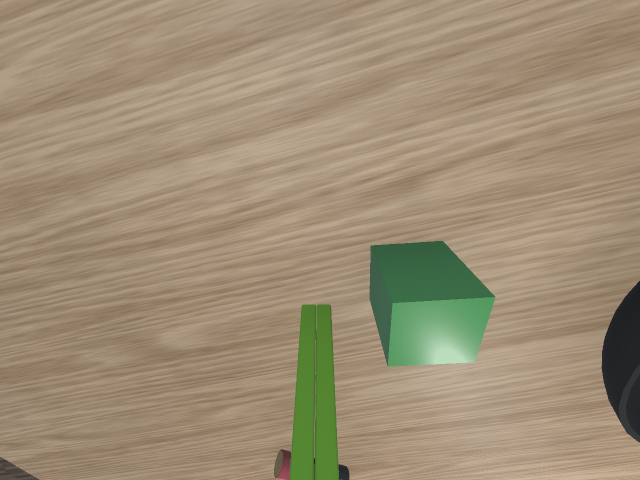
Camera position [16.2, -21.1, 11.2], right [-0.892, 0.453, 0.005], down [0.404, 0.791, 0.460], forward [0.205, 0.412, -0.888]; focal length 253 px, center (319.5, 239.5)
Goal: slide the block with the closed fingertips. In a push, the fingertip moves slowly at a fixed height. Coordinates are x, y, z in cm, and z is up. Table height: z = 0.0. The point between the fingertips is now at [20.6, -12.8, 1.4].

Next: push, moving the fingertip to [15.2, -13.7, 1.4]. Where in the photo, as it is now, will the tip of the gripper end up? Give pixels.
[410, 260]

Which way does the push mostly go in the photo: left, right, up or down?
right

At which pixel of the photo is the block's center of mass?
[417, 298]

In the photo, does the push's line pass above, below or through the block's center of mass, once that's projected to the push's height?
Above it

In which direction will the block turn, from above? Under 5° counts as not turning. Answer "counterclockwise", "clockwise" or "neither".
clockwise
